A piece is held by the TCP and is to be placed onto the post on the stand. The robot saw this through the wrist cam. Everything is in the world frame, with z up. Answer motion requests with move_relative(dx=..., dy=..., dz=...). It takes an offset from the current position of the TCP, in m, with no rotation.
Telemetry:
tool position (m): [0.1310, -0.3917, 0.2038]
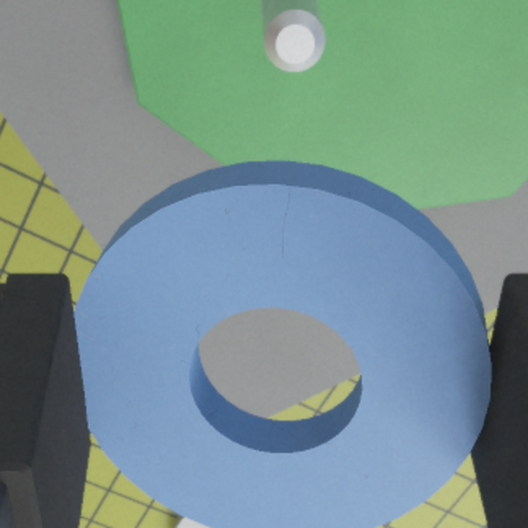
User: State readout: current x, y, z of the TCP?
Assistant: [0.1310, -0.3917, 0.2038]
